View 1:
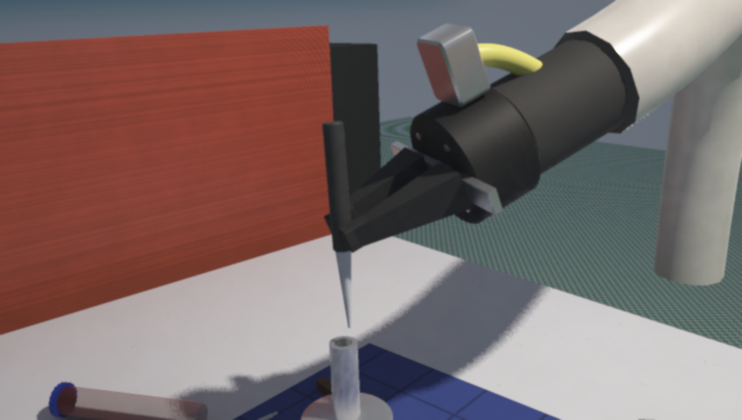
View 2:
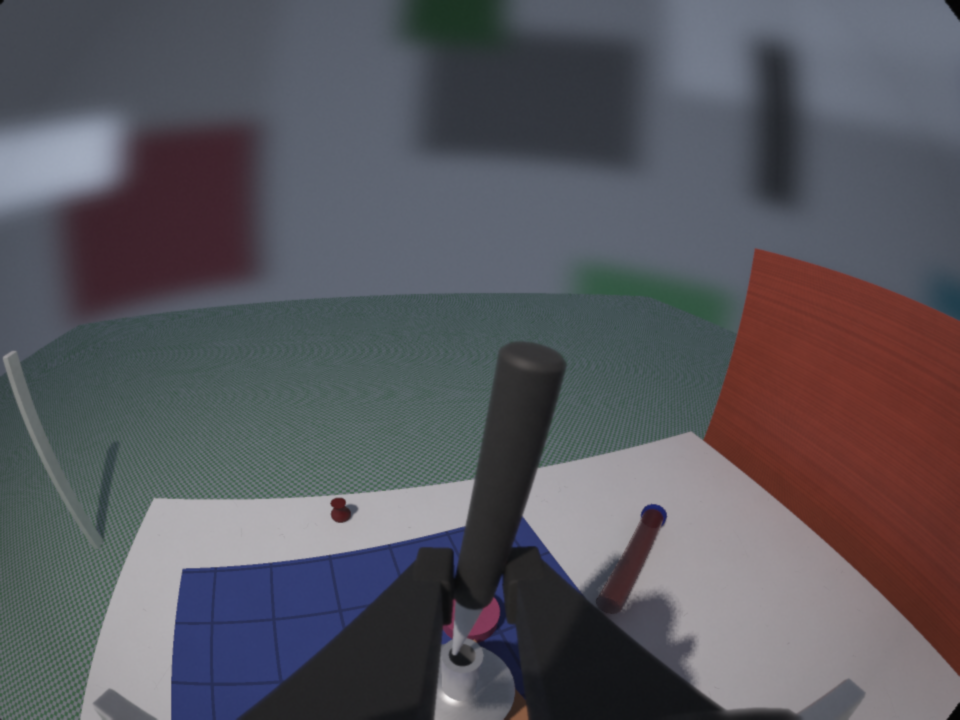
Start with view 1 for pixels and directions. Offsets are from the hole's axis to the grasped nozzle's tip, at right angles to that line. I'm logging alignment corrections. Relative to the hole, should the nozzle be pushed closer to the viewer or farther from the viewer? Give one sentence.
It should be pushed farther from the viewer.
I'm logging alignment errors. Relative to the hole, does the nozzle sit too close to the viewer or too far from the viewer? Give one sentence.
It sits too close to the viewer.
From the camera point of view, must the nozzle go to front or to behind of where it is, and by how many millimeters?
To behind, 1.7 mm
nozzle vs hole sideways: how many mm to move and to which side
4.5 mm, left
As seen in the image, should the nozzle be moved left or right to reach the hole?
Left
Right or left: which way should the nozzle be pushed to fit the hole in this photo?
It should be pushed to the left.
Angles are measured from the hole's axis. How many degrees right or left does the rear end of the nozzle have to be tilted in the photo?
2° right.
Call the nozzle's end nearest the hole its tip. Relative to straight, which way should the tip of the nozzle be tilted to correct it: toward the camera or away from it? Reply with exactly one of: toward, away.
away
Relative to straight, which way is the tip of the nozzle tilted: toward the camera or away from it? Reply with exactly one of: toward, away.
toward
